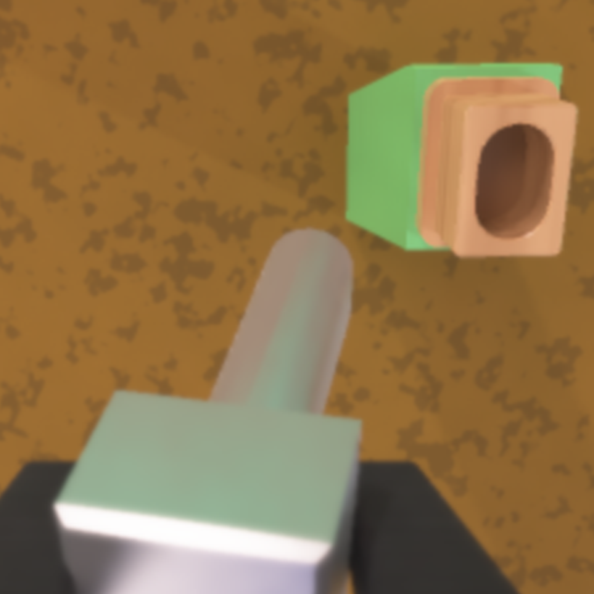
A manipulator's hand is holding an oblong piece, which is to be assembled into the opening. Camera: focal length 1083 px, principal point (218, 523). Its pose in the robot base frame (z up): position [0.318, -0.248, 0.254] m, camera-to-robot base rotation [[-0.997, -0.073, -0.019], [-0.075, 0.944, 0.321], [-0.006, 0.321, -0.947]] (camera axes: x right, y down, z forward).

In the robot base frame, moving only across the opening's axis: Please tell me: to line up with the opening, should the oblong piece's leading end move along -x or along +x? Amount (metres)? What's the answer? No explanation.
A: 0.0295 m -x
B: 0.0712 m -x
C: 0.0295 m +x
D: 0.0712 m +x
A
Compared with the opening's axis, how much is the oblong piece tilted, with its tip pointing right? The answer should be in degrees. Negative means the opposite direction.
13
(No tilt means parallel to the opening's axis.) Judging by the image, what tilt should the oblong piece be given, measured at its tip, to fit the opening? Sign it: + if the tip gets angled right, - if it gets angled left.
-13°
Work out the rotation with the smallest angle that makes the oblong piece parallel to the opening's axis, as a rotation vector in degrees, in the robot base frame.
[17, -12, 2]
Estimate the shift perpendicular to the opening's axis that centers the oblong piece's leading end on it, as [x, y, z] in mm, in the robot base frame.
[-29.5, -8.1, 0.7]
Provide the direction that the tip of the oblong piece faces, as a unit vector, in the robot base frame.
[-0.20, -0.41, -0.89]
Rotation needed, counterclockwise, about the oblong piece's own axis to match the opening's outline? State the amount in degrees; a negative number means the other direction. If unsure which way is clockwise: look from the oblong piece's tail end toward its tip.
2
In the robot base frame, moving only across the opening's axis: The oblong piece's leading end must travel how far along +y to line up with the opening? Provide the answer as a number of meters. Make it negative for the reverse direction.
-0.0081
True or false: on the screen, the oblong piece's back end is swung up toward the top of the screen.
False
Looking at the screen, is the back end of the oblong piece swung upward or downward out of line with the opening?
downward
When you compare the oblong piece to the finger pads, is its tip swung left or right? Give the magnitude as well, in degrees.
right, 13°
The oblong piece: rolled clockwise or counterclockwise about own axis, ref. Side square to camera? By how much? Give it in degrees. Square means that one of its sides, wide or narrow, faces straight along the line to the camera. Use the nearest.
counterclockwise, 15°
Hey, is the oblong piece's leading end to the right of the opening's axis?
no
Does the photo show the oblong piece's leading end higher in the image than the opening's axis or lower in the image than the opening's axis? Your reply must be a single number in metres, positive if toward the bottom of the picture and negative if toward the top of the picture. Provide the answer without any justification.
0.0059
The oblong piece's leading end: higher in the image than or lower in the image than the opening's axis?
lower
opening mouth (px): (514, 183)
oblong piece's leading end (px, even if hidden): (310, 284)
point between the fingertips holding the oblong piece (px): (220, 487)
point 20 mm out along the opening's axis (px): (555, 209)
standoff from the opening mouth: 0.0330 m
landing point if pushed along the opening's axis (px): (293, 226)
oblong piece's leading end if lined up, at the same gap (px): (588, 231)
